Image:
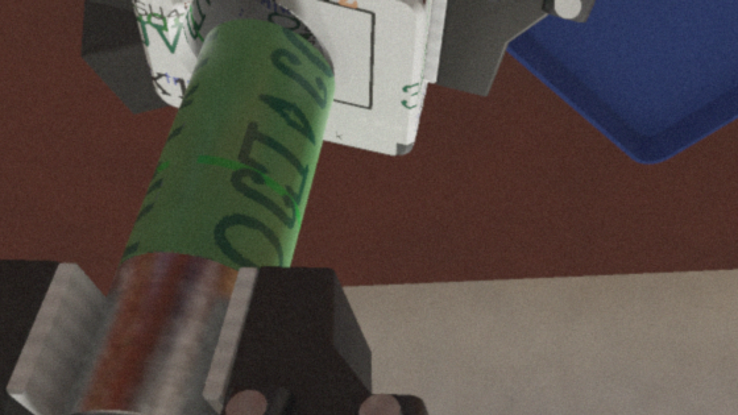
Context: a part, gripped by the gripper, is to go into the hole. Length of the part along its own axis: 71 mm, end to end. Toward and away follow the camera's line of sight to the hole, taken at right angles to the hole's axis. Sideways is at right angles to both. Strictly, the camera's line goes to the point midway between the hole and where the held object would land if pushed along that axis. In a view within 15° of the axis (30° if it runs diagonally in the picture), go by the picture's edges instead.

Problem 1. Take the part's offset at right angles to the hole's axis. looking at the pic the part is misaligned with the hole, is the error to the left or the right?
to the right
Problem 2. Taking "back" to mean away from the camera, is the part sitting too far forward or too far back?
too far forward
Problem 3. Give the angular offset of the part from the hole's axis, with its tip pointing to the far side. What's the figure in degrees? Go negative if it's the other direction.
1
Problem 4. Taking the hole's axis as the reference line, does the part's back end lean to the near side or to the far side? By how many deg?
near side, 1 degree
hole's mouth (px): (253, 56)
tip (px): (270, 70)
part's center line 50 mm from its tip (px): (191, 320)
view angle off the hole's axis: 46 degrees
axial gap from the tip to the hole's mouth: 4.0 mm
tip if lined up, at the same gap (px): (247, 73)
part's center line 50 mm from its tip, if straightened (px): (182, 320)
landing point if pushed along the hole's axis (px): (276, 54)
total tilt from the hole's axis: 2 degrees
